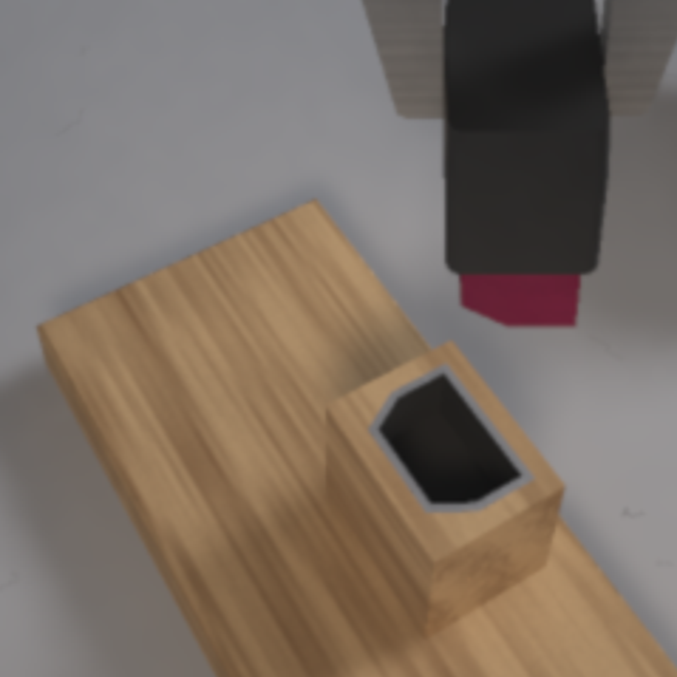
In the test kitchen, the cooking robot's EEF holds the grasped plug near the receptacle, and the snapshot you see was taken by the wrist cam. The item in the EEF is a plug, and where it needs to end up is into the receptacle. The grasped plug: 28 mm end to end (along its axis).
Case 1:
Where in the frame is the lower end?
(514, 261)
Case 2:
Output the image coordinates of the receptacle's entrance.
(443, 444)
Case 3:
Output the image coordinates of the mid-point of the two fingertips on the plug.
(520, 105)
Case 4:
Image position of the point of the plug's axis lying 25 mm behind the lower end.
(523, 82)
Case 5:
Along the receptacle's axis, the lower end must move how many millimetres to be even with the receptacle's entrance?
43.0 mm
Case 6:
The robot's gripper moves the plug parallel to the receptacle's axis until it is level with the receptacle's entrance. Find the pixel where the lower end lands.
(481, 474)
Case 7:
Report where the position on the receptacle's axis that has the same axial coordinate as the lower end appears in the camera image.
(467, 228)
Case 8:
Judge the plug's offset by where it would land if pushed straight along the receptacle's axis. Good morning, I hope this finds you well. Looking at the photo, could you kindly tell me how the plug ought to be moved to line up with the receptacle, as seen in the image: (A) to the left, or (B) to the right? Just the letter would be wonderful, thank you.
A
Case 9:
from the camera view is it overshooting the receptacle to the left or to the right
to the right
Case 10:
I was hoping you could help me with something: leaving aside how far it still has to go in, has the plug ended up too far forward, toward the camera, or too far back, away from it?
forward
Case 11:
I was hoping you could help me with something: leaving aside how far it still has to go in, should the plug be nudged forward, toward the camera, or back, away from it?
back
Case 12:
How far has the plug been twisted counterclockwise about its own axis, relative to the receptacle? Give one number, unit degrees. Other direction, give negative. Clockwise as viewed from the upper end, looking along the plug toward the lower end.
-33
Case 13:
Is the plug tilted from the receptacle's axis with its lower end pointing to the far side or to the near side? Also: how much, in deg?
near side, 1°
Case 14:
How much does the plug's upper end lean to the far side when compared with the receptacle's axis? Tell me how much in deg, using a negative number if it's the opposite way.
1
